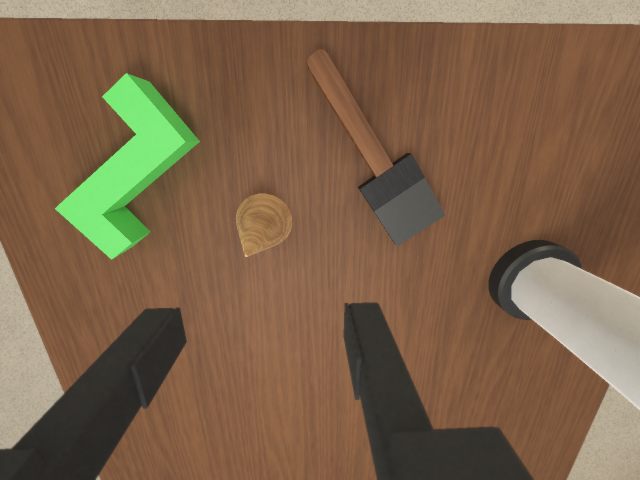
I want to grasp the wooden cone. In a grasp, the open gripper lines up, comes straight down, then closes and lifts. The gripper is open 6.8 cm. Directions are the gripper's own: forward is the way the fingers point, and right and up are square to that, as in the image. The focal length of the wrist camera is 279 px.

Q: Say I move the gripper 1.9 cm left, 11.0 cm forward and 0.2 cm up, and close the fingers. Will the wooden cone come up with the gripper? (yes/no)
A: yes
